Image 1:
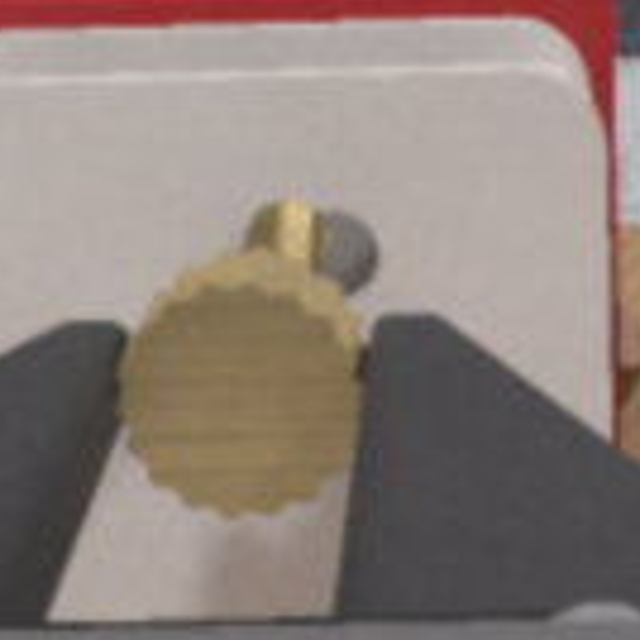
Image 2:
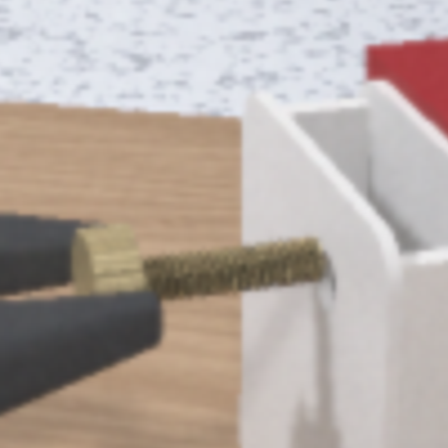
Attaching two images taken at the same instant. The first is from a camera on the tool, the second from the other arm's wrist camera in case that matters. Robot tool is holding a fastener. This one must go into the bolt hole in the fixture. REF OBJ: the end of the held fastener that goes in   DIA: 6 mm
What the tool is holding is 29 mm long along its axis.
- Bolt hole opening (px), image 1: [329, 258]
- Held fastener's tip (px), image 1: [287, 236]
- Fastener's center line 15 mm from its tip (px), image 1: [266, 312]
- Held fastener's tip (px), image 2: [317, 259]
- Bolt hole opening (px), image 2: [326, 282]
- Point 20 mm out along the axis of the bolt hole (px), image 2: [167, 303]
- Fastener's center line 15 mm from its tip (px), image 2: [199, 274]
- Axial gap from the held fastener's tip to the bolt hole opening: 0.1 mm
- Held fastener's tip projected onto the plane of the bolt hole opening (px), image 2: [318, 258]
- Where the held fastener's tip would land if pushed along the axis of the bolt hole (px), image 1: [287, 235]
